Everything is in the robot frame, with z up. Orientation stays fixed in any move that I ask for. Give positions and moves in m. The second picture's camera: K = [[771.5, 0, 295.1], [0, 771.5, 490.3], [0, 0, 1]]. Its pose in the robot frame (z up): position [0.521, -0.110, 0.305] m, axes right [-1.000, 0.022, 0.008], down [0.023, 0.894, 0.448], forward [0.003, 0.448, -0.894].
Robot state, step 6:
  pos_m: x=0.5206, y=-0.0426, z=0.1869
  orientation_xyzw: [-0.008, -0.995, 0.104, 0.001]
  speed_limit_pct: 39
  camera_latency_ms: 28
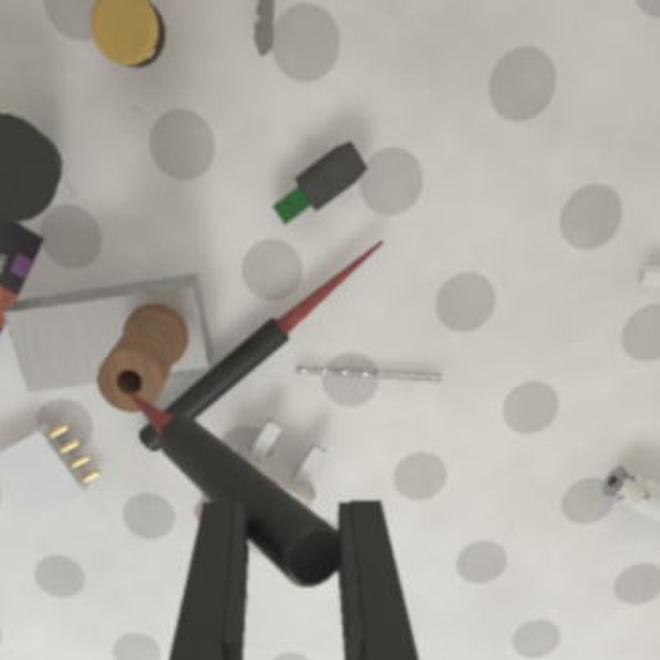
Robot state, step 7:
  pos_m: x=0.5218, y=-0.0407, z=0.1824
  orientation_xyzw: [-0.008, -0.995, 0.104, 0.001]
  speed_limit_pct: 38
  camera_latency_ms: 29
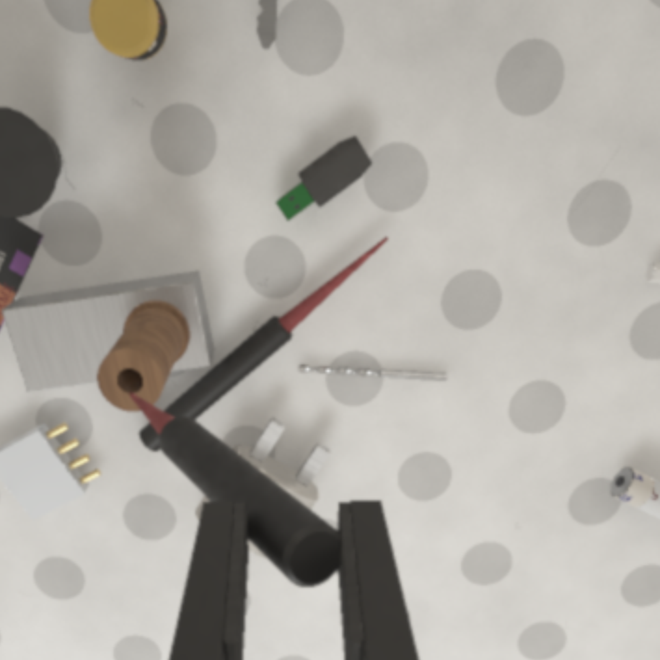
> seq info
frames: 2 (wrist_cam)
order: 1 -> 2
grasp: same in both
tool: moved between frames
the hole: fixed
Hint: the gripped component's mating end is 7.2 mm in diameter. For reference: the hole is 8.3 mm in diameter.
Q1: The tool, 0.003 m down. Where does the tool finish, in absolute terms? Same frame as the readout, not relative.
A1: x=0.5218, y=-0.0407, z=0.1794

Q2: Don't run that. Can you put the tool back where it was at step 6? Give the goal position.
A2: x=0.5206, y=-0.0426, z=0.1869
